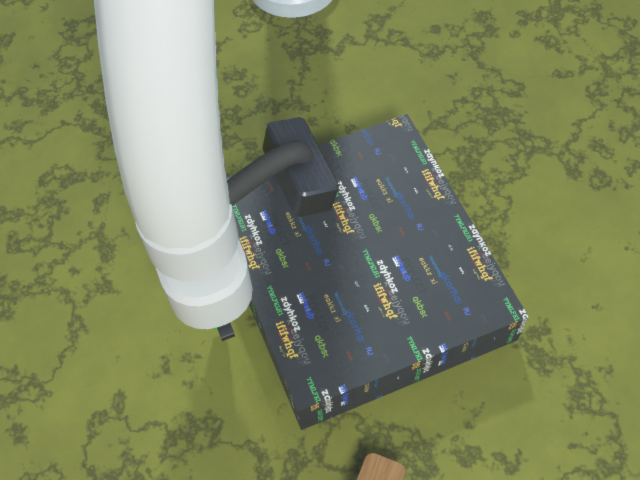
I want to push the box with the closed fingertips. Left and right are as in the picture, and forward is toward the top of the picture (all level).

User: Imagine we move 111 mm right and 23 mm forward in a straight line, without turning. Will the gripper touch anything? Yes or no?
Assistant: Yes
